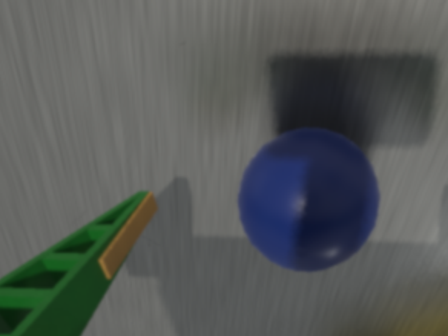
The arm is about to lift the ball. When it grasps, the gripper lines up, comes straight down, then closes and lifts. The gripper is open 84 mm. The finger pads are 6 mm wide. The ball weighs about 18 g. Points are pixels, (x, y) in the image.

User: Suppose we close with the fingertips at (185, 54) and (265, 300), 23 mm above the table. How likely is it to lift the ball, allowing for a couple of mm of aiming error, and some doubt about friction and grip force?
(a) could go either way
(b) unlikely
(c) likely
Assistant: b
